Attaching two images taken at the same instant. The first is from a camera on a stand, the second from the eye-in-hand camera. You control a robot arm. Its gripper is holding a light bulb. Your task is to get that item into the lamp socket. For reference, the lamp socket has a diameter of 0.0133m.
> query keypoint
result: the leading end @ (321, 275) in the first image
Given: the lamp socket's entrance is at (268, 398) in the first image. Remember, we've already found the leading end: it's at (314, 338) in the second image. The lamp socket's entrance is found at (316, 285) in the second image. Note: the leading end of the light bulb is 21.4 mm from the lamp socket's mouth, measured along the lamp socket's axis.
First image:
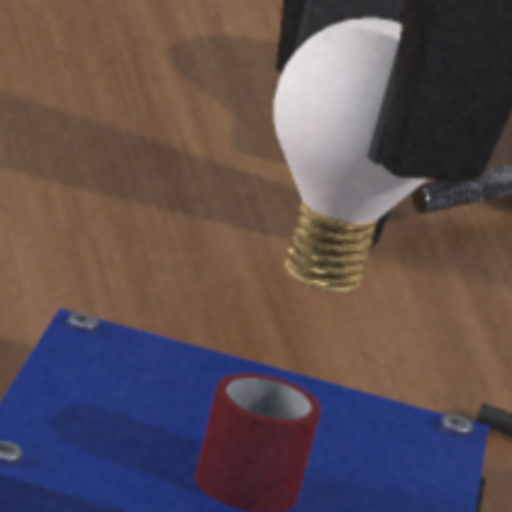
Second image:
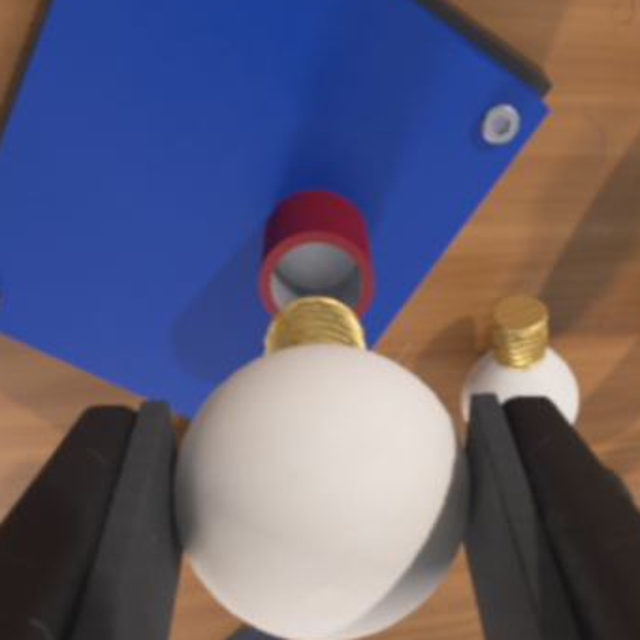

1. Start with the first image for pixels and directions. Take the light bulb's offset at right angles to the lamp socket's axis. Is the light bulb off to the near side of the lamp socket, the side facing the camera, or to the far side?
far

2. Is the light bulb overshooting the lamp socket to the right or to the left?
right

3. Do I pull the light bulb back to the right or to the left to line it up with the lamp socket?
left

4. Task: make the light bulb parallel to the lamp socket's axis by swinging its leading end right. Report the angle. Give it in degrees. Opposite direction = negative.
1

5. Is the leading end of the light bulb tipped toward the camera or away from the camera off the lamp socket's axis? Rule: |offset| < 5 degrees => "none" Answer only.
none

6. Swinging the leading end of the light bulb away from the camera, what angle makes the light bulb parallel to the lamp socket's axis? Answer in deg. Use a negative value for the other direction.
-1
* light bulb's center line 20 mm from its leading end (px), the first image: (353, 157)
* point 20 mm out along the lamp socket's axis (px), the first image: (297, 284)
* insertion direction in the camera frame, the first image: [-0.16, 0.90, 0.41]
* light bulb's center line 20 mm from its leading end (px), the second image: (320, 440)
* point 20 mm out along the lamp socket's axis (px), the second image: (318, 359)
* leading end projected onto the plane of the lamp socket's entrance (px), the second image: (313, 260)
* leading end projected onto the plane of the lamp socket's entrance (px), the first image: (290, 397)

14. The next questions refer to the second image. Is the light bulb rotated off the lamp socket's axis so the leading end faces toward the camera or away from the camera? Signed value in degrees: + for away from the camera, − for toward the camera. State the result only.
0
